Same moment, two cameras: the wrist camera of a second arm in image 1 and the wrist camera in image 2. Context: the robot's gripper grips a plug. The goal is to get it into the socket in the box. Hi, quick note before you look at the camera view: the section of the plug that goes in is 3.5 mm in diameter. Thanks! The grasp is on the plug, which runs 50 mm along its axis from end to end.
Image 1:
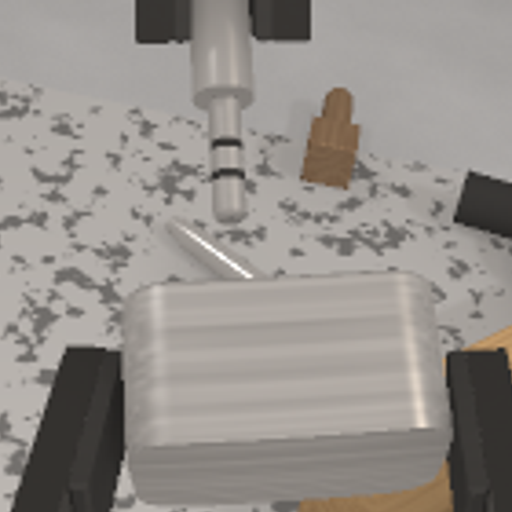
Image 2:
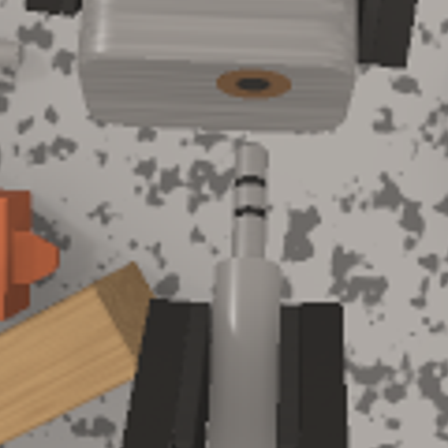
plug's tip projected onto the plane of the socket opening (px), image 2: (254,76)
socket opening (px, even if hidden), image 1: (235,303)
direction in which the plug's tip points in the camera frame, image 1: [0.09, 0.87, -0.49]
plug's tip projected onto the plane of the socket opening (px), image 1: (235,294)
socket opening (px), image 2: (253,84)
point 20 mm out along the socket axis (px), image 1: (224,137)
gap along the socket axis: 8.3 mm
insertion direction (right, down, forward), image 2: [0.03, -0.88, 0.48]
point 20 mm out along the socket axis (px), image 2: (248,258)
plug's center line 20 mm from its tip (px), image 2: (246,324)
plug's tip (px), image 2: (251,147)
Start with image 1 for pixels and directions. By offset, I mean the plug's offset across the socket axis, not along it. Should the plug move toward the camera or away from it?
away
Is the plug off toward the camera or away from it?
toward
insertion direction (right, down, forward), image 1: [0.10, 0.79, -0.60]
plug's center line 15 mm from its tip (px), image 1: (223,91)
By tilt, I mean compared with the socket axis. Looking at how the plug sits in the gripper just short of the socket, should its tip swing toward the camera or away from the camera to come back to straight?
Its tip should swing 8° toward the camera.
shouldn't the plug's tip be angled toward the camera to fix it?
yes
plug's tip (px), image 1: (230,220)
